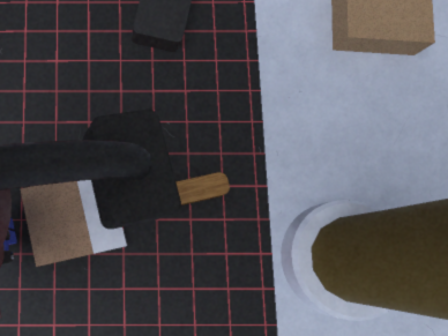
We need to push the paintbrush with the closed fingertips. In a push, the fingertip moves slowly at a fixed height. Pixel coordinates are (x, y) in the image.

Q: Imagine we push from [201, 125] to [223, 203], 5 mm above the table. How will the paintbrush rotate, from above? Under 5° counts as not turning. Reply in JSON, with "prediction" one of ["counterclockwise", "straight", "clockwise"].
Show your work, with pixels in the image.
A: In the image, it goes mostly down.
The center of mass is at [105, 210].
The push's line passes right of the center of mass.
Pushing down, right of the center of mass, turns it clockwise.
Answer: {"prediction": "clockwise"}
